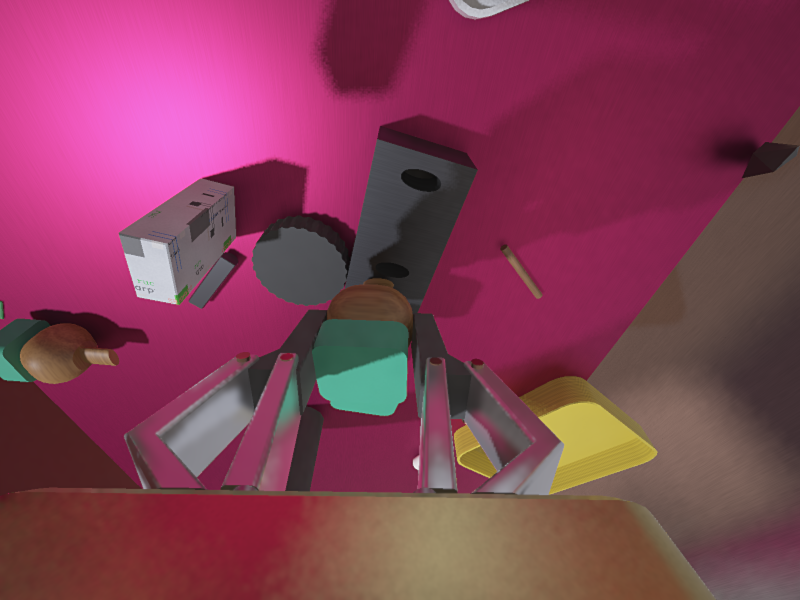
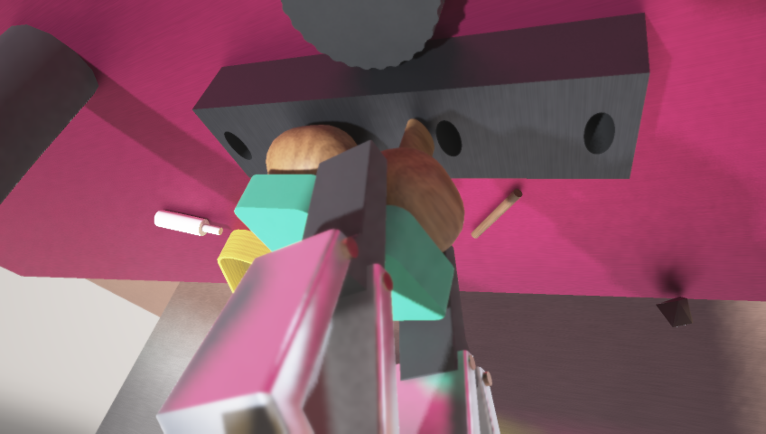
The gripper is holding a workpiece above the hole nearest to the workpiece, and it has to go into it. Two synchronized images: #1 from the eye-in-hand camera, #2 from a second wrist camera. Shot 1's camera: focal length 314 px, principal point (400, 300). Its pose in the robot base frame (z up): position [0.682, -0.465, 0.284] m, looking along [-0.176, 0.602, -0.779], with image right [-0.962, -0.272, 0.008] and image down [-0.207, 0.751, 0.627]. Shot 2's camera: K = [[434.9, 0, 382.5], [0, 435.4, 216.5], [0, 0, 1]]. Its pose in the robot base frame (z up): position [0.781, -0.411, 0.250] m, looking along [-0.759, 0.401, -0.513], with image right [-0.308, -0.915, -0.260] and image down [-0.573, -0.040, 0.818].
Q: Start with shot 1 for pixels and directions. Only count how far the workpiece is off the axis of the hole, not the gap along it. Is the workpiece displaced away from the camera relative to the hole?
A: Yes
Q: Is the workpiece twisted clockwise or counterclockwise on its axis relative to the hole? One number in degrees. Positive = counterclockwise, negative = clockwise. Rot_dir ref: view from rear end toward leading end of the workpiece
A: +16
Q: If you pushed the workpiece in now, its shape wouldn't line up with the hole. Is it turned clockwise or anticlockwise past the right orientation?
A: It's turned anticlockwise past it.
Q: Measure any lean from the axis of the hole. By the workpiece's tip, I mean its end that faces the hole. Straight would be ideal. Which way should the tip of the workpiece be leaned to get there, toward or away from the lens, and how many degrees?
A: Toward the lens, 2°
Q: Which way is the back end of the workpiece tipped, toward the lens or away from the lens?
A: Toward the lens
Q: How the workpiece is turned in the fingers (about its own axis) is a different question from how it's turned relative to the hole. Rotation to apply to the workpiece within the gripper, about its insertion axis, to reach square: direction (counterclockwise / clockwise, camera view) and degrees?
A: clockwise, 3°
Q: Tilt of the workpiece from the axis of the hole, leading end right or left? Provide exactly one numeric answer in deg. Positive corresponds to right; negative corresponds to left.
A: +3
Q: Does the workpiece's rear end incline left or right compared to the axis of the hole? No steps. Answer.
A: left
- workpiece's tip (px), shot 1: (378, 283)
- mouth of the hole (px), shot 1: (392, 270)
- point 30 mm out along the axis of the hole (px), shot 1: (391, 301)
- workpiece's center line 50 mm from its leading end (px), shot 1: (367, 341)
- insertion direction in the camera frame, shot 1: [-0.01, -0.63, 0.78]
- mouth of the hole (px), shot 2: (449, 139)
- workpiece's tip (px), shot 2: (421, 134)
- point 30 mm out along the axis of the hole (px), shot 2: (434, 198)
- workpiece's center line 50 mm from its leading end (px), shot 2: (389, 235)
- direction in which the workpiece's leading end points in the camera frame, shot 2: [0.26, -0.78, 0.57]
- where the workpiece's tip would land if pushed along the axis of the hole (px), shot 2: (423, 129)
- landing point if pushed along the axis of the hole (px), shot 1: (378, 280)
